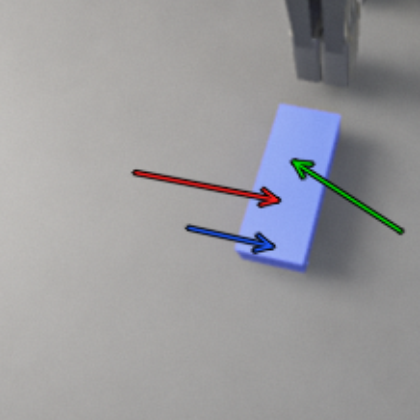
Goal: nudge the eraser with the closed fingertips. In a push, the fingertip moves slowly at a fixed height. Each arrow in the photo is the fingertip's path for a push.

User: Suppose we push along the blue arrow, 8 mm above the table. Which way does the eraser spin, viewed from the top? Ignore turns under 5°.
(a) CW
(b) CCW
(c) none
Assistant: b
